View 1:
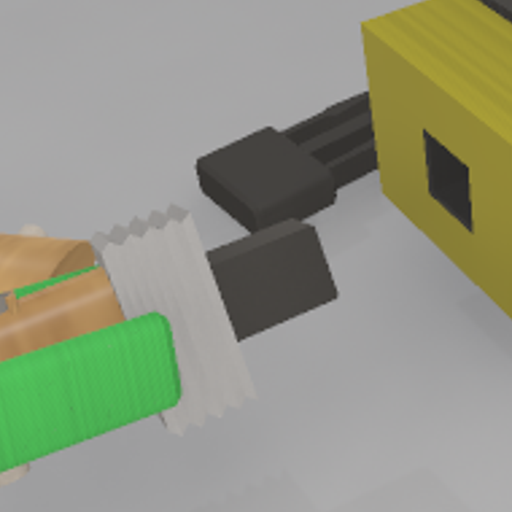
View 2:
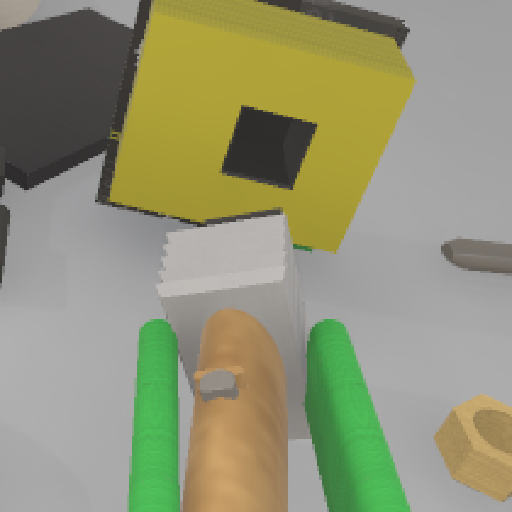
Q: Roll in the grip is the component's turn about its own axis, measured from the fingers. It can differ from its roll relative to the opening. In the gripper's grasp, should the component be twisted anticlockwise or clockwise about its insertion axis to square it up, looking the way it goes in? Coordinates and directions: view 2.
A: Clockwise

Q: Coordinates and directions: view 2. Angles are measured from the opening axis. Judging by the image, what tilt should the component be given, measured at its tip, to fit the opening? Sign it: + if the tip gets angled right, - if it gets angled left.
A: -4°

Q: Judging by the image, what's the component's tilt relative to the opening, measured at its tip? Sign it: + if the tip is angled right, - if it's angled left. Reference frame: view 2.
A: 4°

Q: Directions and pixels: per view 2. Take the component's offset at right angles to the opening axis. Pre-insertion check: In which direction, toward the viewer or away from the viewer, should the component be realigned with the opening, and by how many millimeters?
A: Toward the viewer, 4.3 mm

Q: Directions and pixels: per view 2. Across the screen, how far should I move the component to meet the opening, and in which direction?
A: 4.9 mm to the right

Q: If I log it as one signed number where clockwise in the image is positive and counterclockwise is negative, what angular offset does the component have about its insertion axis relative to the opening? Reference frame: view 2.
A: -29°
